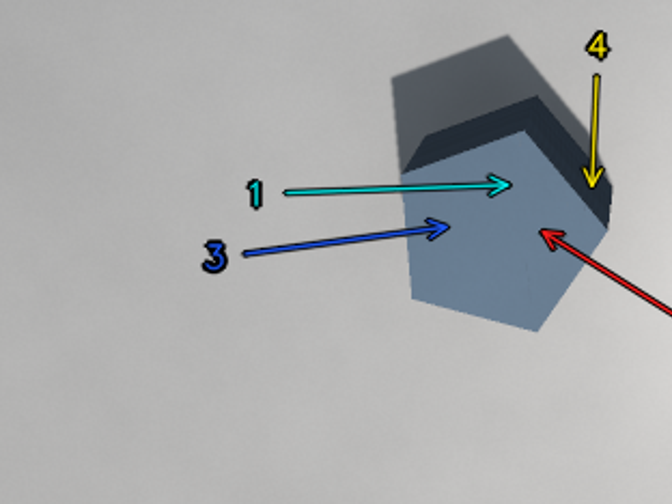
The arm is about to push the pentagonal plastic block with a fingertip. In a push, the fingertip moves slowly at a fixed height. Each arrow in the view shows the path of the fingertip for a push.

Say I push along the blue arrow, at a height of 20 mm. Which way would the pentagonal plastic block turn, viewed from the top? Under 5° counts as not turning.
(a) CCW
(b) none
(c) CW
b
